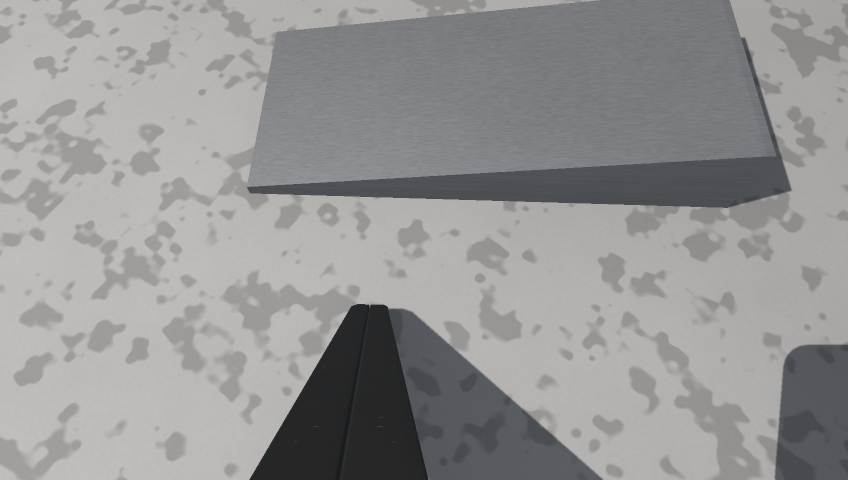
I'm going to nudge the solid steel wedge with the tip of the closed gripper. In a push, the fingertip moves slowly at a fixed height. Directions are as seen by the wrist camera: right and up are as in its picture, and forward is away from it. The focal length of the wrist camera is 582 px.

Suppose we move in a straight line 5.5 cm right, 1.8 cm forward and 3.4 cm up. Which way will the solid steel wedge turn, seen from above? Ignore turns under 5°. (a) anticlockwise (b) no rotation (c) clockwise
a

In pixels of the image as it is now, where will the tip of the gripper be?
(598, 164)

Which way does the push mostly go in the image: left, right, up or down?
right

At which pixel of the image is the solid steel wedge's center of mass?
(548, 100)

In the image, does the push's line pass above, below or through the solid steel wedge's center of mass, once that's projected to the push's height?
Below it
